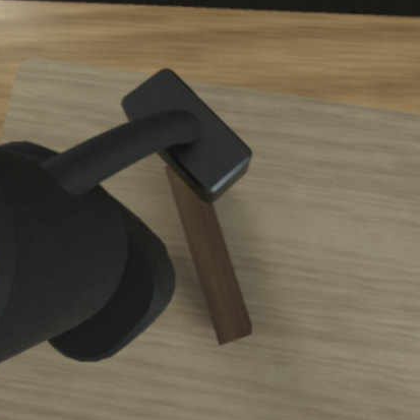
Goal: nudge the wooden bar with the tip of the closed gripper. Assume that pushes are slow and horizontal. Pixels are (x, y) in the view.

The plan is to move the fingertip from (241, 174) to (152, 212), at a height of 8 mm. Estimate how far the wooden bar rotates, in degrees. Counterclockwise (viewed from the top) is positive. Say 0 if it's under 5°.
42
